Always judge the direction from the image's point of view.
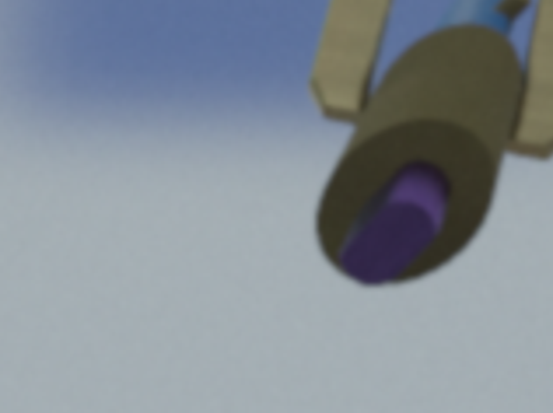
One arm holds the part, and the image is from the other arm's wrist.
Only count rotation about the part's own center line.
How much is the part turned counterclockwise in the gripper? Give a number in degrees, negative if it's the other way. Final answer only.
-30
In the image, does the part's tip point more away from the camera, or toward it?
toward
